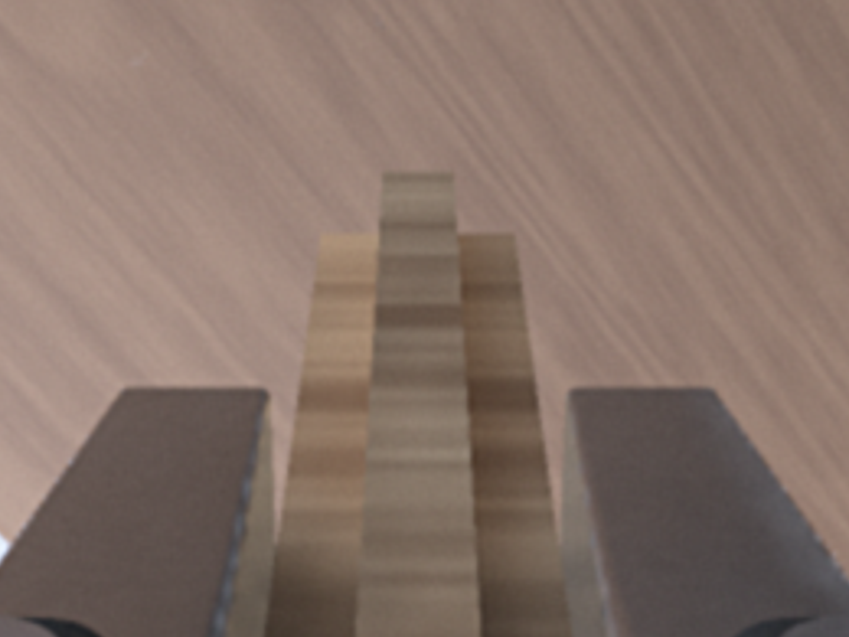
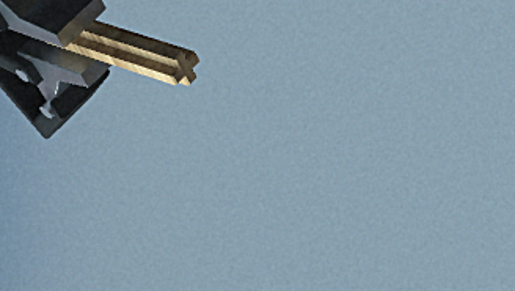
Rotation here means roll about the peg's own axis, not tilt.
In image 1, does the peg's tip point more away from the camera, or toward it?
Away
